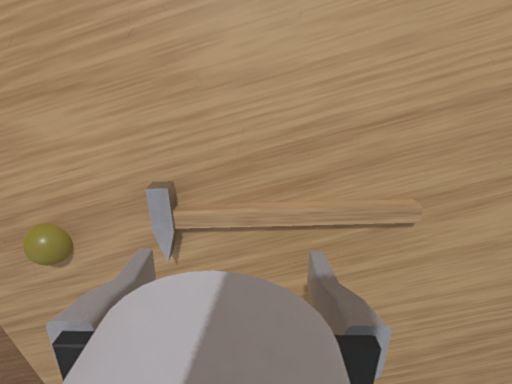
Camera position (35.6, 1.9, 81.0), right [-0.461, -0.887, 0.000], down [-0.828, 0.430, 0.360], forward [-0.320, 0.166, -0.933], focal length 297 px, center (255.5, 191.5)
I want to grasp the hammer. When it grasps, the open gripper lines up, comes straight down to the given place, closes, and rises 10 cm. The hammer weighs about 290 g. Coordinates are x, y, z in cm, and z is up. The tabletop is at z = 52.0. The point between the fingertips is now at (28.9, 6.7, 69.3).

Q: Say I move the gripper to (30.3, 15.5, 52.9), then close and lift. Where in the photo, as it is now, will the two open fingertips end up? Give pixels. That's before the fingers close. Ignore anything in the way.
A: (125, 193) and (196, 194)

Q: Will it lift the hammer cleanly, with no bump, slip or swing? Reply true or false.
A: true

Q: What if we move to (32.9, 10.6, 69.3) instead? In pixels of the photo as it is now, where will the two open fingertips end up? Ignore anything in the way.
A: (30, 231) and (191, 234)

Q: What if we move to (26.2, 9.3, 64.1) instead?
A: (169, 263) and (276, 265)
